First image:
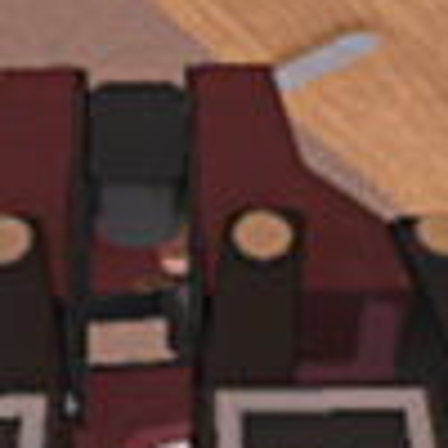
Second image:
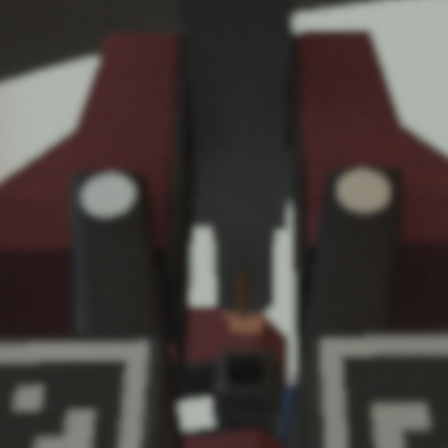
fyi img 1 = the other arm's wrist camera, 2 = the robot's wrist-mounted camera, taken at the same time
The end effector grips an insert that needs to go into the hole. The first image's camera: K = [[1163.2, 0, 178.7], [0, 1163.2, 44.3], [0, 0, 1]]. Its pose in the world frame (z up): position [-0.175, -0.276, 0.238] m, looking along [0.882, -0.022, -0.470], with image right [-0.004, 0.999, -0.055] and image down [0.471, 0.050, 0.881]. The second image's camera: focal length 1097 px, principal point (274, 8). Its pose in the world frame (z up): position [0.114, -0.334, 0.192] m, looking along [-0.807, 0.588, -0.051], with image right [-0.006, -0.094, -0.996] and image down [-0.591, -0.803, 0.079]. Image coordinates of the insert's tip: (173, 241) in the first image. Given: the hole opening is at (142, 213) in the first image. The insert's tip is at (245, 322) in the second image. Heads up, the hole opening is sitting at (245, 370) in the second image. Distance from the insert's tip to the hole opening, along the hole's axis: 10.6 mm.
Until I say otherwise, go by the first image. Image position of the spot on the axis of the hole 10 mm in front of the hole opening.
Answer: (144, 241)
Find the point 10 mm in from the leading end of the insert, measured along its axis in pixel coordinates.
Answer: (182, 263)
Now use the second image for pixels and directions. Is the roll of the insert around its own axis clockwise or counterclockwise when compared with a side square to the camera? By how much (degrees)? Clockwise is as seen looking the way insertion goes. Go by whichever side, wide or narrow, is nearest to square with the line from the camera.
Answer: Can't tell exactly from this view: somewhere between 29° clockwise and 0°. A closer look or another angle would help.
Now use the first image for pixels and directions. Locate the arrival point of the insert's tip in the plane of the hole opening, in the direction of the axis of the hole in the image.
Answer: (173, 212)
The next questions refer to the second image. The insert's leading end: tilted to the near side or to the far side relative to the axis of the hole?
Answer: Near side
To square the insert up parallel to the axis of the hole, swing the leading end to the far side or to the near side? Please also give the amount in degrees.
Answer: 6° to the far side
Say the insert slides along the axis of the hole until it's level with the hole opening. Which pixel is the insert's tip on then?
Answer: (246, 347)
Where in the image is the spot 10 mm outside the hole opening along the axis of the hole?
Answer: (244, 348)
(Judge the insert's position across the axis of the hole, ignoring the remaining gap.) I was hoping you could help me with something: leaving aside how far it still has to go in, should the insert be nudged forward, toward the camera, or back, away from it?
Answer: forward
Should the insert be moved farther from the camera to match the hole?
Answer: No
